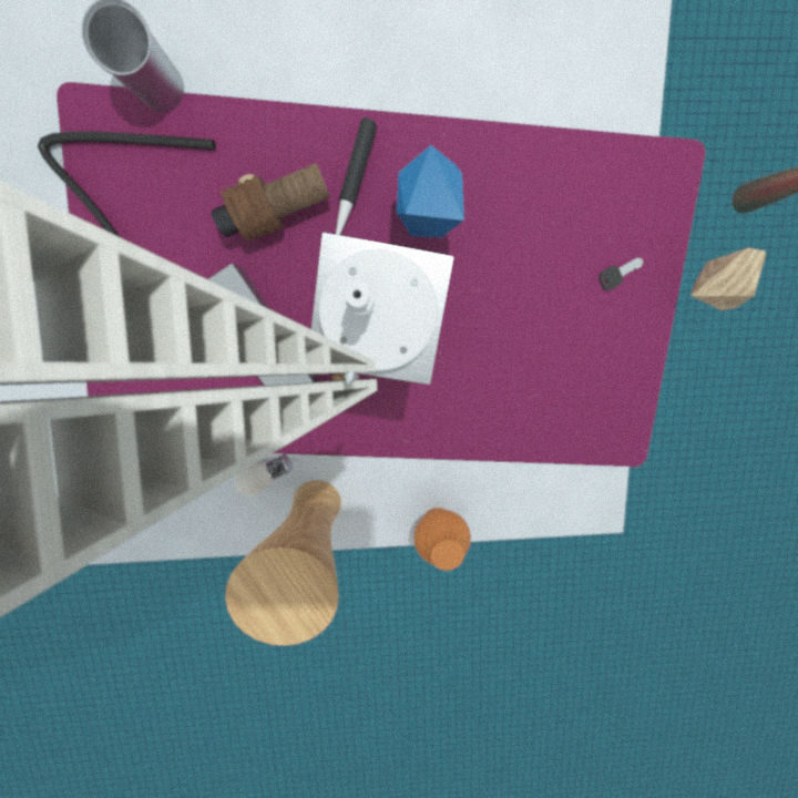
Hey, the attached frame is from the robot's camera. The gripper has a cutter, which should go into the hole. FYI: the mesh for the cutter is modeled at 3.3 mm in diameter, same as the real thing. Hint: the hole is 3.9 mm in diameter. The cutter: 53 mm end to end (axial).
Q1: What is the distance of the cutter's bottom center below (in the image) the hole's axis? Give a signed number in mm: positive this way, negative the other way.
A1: 33.8

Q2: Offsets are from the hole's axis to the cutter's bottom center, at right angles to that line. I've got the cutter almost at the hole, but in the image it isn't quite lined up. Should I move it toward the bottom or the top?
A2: top

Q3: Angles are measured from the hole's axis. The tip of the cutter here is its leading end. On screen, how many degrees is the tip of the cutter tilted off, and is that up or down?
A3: 7°, down

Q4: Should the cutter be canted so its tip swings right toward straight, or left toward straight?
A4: Right
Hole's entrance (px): (357, 294)
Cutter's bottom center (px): (354, 376)
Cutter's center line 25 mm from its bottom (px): (352, 376)
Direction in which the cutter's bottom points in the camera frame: [-0.10, -0.06, 0.99]
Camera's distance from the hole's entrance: 16.5 cm
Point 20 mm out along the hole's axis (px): (353, 289)
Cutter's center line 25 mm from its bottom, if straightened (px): (349, 385)
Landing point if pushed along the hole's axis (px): (356, 371)
